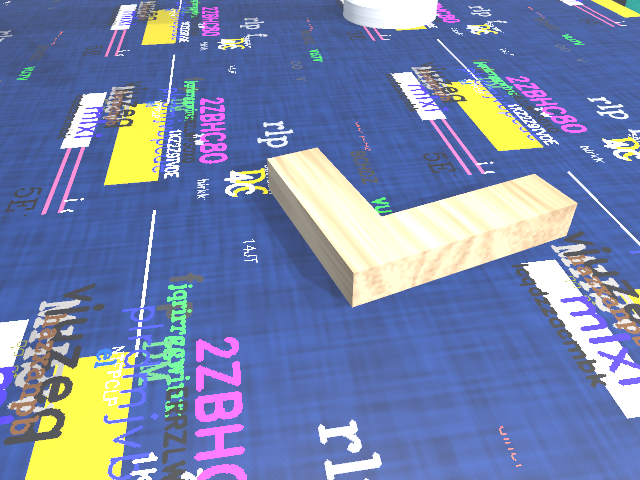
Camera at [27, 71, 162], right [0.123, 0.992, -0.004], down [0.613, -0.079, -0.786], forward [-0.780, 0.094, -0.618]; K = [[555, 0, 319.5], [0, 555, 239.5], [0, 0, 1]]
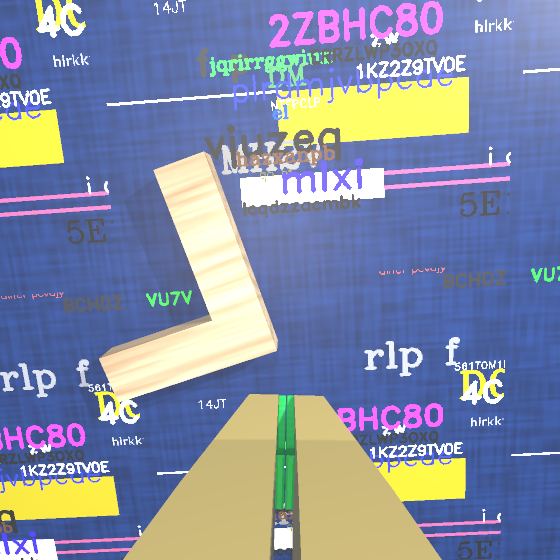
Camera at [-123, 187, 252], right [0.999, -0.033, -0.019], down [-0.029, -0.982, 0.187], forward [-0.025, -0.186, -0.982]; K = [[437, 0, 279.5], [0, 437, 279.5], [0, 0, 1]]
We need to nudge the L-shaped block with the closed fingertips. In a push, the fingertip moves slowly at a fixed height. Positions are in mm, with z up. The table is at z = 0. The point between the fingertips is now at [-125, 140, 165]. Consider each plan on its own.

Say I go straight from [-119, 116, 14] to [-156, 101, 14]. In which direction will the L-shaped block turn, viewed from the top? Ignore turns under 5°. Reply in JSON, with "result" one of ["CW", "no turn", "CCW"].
{"result": "CW"}

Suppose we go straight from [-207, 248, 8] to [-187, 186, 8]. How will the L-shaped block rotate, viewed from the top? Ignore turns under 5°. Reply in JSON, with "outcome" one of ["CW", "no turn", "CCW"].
{"outcome": "no turn"}

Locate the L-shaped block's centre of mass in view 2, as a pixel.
[200, 298]

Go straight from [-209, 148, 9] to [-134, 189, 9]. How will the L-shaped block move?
It slides, and turns clockwise by about 40° (seen from above).

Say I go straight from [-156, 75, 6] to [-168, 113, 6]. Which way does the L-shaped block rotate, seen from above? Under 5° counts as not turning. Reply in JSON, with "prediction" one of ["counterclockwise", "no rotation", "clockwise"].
{"prediction": "no rotation"}
